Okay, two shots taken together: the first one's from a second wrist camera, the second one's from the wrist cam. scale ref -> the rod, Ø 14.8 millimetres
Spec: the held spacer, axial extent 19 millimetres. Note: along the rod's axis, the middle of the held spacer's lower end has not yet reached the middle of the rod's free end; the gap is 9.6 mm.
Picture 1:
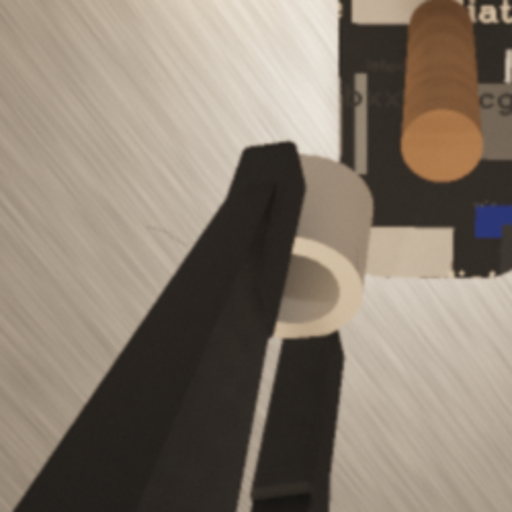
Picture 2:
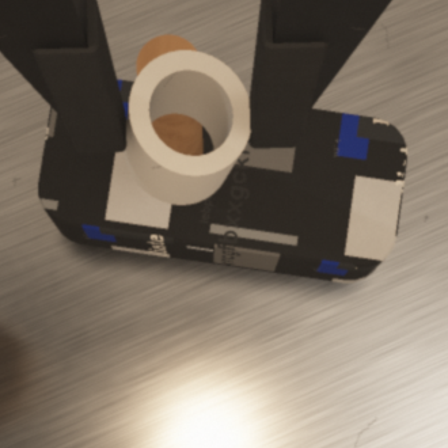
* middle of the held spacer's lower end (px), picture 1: (307, 203)
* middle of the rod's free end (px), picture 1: (442, 146)
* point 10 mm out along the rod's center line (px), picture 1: (442, 176)
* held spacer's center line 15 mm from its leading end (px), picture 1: (293, 271)
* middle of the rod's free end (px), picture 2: (168, 66)
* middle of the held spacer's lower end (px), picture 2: (177, 150)
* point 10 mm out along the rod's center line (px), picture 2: (165, 39)
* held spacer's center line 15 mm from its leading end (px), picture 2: (188, 121)
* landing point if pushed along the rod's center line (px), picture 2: (179, 169)
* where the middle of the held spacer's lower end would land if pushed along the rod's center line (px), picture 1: (313, 173)
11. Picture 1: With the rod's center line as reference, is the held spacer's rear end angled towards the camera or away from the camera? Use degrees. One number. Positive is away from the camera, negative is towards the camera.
11
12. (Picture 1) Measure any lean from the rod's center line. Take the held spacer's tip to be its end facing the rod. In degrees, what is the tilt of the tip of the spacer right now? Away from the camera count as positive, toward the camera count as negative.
-11°
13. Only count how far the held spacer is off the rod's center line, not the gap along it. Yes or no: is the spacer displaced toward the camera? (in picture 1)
No
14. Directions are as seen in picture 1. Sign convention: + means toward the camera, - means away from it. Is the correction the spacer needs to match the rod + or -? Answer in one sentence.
The correction is +.
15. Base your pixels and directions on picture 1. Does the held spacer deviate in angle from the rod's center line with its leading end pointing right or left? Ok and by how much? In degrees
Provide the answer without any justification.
right, 1 degree
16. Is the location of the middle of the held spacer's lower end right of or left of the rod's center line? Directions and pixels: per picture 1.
left
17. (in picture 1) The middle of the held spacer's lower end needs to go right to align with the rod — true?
yes
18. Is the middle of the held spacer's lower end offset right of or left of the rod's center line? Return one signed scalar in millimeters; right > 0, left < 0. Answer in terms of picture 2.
0.1
